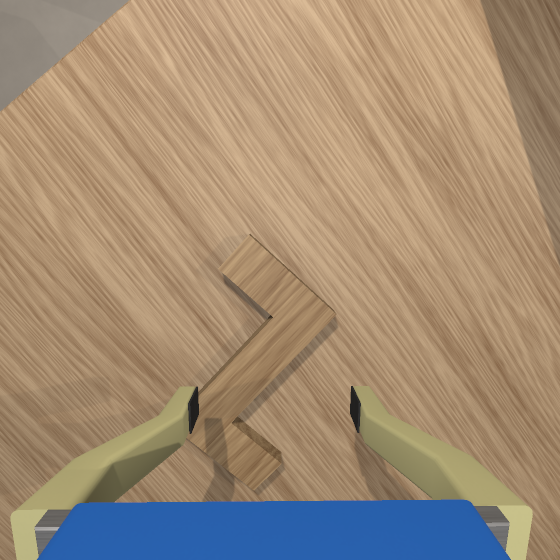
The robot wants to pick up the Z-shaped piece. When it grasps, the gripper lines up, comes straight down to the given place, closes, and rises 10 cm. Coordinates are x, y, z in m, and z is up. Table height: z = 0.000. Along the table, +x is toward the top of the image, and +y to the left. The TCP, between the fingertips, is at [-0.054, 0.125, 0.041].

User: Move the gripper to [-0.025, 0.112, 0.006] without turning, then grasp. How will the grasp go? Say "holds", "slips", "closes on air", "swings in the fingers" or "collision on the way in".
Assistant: holds

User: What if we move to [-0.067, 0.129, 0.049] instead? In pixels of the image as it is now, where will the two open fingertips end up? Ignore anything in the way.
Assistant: [185, 435] and [342, 434]

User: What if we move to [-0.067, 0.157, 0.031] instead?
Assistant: [139, 412] and [280, 411]

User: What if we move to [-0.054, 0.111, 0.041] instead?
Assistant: [226, 400] and [378, 399]

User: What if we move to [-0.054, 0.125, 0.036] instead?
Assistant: [200, 394] and [348, 394]

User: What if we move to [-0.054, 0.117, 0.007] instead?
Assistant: [225, 367] and [350, 367]

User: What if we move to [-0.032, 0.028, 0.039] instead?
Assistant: [402, 352] and [552, 351]

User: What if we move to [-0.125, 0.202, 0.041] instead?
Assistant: [51, 530] and [194, 529]
